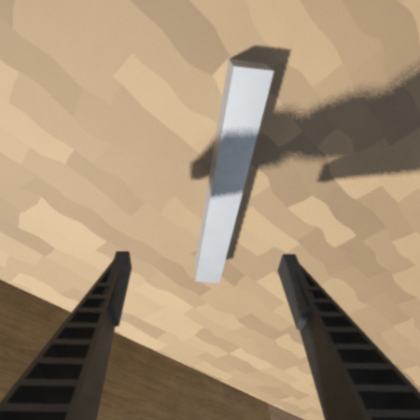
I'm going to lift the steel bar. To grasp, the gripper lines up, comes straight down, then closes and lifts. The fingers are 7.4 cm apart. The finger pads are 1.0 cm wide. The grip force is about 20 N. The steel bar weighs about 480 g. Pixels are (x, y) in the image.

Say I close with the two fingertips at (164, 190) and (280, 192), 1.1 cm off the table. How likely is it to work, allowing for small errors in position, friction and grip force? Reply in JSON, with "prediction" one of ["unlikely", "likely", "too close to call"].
{"prediction": "likely"}
